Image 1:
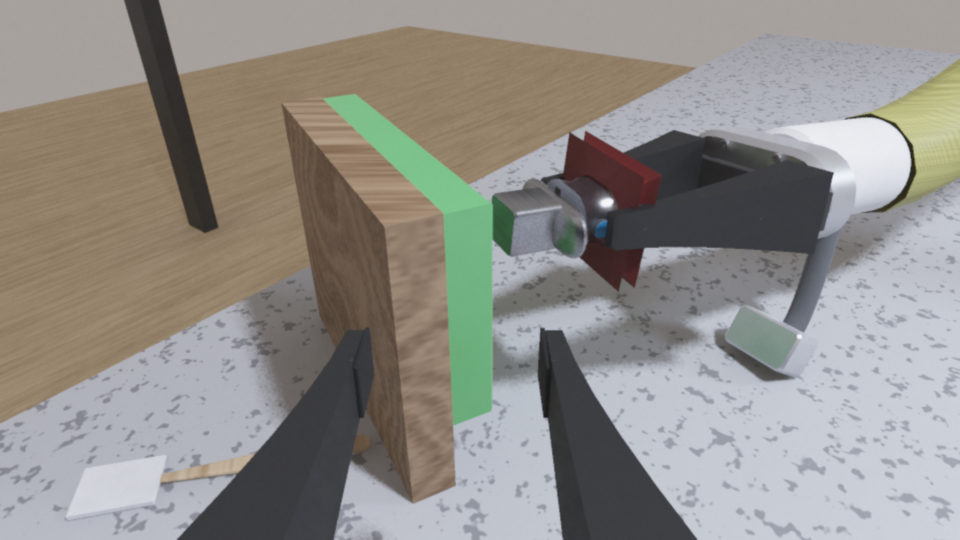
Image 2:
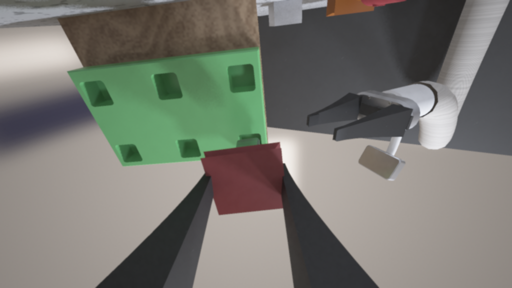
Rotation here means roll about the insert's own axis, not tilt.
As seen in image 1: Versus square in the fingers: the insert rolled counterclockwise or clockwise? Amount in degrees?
8° clockwise
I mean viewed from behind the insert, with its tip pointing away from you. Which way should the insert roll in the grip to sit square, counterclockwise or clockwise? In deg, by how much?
8° clockwise
